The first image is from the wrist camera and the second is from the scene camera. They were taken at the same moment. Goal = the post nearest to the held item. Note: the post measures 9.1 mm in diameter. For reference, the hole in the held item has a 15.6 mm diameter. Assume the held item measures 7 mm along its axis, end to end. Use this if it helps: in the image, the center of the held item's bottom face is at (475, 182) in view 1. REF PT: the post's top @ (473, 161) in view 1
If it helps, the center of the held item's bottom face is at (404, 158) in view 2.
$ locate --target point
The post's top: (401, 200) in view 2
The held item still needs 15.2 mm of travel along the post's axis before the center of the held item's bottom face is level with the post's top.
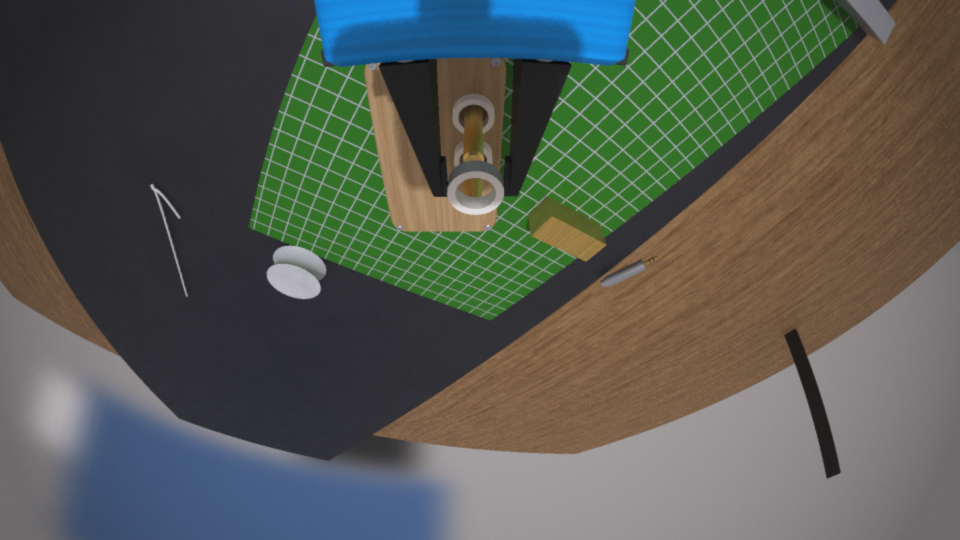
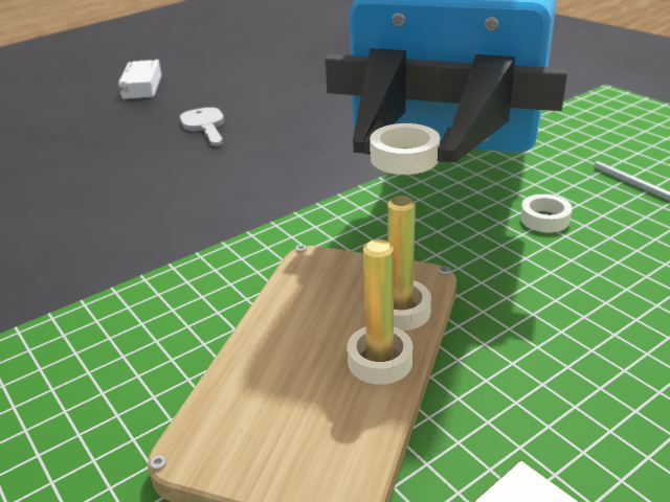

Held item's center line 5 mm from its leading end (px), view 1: (475, 190)
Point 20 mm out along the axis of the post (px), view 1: (473, 190)
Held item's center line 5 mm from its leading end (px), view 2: (404, 144)
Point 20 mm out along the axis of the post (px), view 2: (401, 145)
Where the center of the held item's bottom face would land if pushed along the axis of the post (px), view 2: (404, 200)
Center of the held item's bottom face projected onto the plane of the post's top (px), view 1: (475, 160)
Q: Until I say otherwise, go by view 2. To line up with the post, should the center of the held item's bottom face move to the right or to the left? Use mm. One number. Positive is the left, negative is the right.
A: 0.9
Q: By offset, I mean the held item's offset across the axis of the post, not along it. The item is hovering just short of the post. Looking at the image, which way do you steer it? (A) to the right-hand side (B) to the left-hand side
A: B
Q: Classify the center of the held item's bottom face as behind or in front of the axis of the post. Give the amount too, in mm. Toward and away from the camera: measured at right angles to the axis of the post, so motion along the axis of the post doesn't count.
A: 0.1 mm behind
